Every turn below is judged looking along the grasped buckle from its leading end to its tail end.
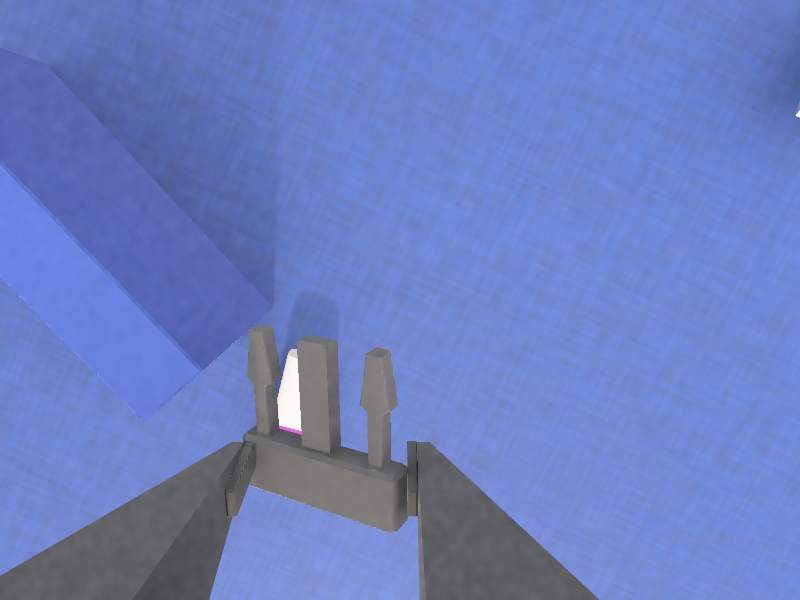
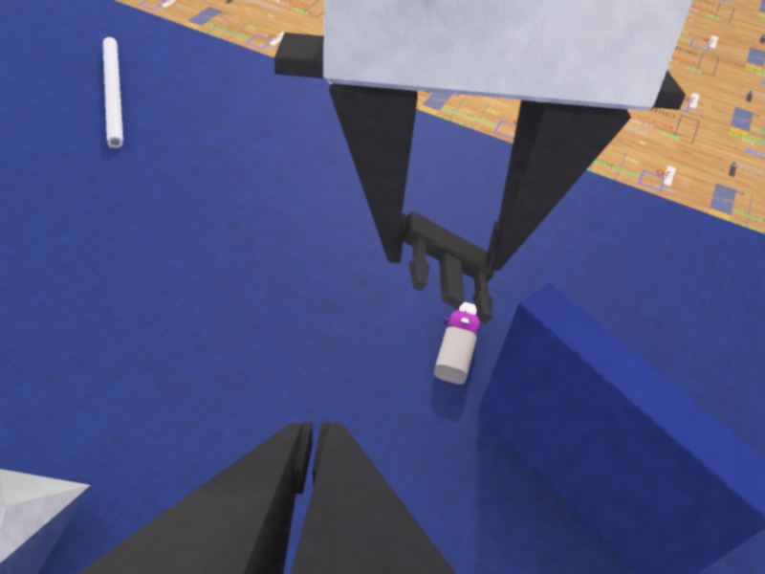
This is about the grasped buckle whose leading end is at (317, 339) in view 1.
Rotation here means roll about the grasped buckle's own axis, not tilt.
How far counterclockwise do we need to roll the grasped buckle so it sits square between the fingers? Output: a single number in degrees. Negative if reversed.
27.6
